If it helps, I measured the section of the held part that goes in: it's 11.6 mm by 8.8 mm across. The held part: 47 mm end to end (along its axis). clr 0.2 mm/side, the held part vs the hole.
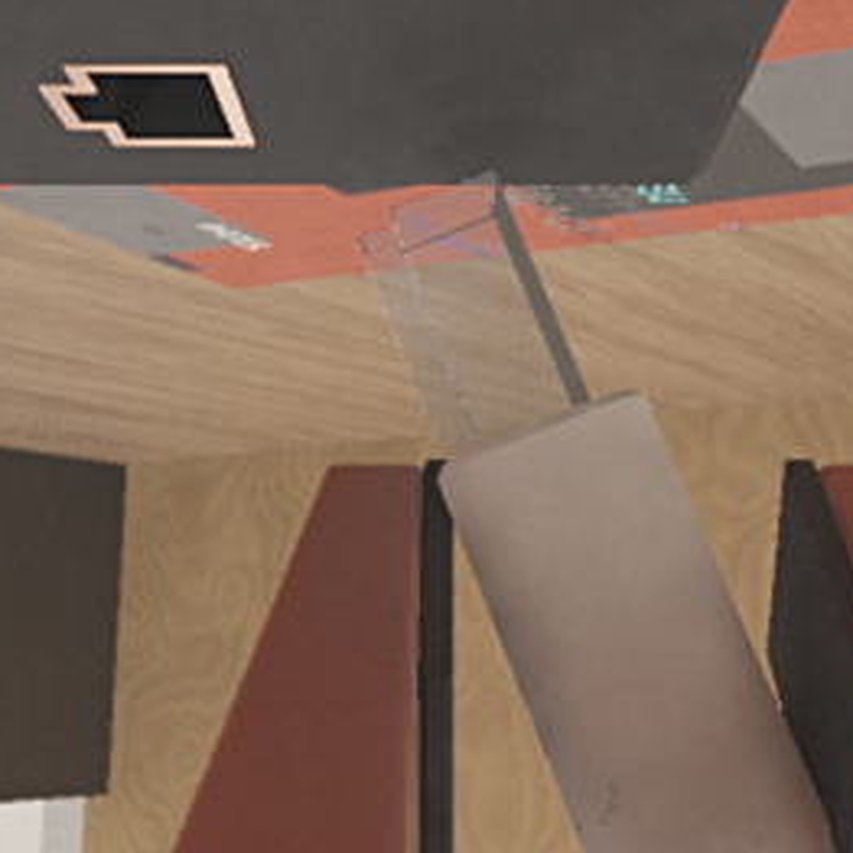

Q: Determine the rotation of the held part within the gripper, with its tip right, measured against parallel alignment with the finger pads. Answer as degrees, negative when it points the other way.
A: -21.5
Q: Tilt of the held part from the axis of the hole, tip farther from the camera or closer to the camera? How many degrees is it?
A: 2.3° farther
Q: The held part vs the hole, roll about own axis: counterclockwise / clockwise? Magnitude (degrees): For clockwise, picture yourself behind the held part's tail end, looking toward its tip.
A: 1.7° counterclockwise
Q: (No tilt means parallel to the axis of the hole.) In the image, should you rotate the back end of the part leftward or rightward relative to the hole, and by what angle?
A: Leftward, 21.4°
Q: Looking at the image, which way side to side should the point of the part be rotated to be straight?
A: Right
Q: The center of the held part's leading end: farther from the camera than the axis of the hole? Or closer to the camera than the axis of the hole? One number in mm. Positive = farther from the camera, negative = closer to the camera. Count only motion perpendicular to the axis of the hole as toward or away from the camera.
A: +2.3
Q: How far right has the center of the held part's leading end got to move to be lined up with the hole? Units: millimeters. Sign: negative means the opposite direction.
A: -17.1
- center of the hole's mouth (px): (165, 107)
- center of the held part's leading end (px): (443, 213)
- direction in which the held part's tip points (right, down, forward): [-0.37, -0.89, 0.26]
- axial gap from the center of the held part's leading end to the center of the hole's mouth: 5.5 mm
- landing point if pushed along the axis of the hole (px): (444, 129)
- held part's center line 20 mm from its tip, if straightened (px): (443, 543)
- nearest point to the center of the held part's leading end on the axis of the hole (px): (160, 194)
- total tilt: 21.5°
